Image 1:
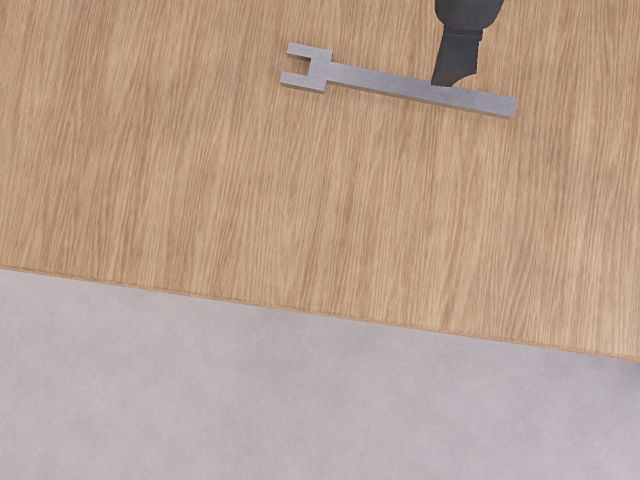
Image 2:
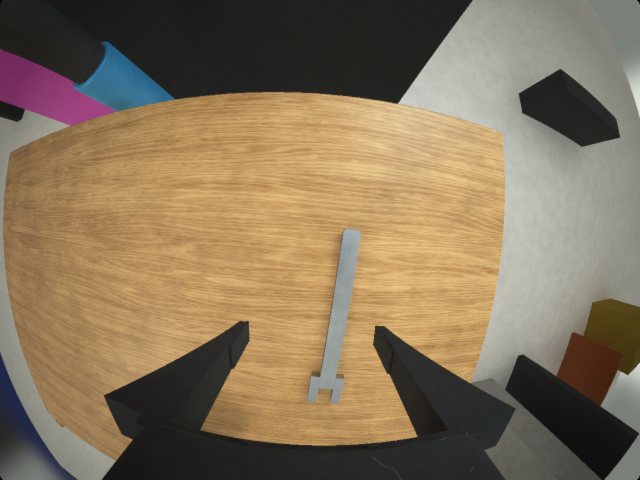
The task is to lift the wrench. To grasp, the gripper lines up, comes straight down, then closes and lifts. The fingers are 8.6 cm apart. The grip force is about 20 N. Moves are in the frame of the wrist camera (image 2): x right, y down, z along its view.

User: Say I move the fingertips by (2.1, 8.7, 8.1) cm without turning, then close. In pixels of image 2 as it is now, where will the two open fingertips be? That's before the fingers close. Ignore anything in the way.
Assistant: (294, 377) and (372, 377)

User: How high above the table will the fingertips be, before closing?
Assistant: 0.5 cm

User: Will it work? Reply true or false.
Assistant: true
